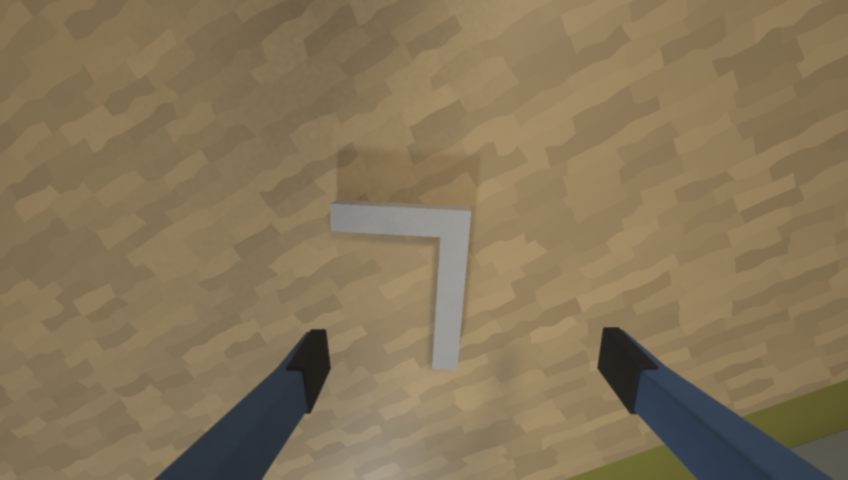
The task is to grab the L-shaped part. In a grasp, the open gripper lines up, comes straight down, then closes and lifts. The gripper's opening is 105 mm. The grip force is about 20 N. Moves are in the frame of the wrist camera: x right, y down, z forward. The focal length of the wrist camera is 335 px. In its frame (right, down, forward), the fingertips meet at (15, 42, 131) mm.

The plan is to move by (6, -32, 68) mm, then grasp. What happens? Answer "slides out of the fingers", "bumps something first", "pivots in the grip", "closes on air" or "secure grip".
secure grip
